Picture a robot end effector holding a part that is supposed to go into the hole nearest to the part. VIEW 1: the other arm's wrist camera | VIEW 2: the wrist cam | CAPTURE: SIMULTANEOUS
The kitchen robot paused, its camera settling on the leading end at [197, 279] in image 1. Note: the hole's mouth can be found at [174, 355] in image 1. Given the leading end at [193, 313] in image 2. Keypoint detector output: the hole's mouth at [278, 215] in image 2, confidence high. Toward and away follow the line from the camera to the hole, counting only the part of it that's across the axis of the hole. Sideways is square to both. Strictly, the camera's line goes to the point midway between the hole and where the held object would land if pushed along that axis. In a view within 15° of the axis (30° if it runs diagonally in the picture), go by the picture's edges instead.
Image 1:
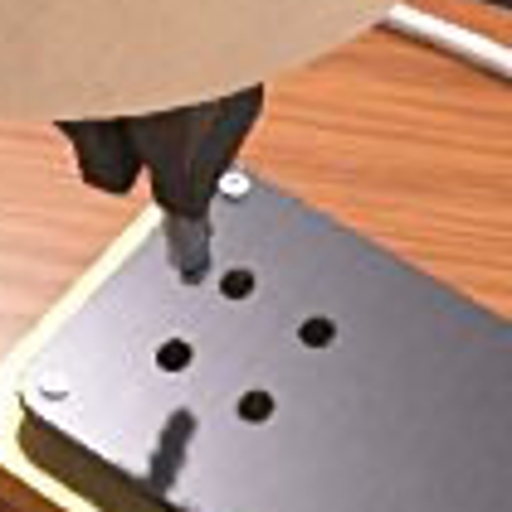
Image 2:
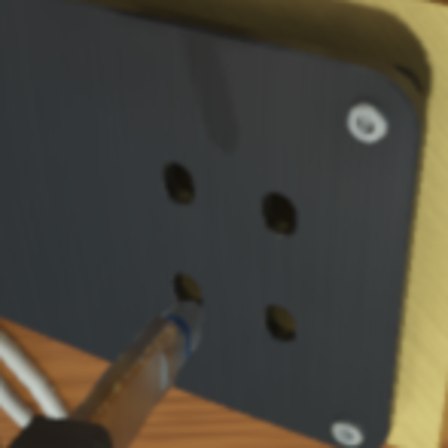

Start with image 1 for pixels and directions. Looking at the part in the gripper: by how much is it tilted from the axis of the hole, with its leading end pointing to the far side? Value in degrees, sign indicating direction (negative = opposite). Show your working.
Leading end at [197, 279]
10 mm back along its center line: [190, 240]
If it were straight, that would be at [210, 233]
The difference has a component of 10.1 px to the near side
At about 5.83 px/mm, that's 10.1 / 5.83 = 1.7 mm
Its rear end leans asin(1.7 / 10) = 10° that way, so its leading end points to the far side
Answer: 10
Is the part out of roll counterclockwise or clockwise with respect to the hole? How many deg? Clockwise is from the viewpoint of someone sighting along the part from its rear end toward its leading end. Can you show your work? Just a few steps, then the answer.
Across its leading end, its midline runs from [191, 276] to [202, 282]
Matched to the hole, that would run from [191, 276] to [202, 282]
So it's rolled about 0°
Answer: 0°
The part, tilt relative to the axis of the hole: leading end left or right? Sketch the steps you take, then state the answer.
Leading end at [197, 279]
10 mm back along its center line: [190, 240]
If it were straight, that would be at [210, 233]
The difference has a component of 17.3 px left
At about 7.67 px/mm, that's 17.3 / 7.67 = 2.3 mm
Its rear end leans asin(2.3 / 10) = 13° that way, so its leading end points right
Answer: right
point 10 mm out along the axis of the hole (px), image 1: [186, 315]
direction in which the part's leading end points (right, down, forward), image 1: [0.22, 0.45, 0.86]
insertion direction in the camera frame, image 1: [-0.05, 0.55, 0.83]
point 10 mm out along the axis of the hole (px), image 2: [236, 265]
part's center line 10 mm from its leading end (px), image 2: [154, 362]
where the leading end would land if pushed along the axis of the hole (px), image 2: [277, 213]
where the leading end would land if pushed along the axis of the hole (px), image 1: [174, 356]
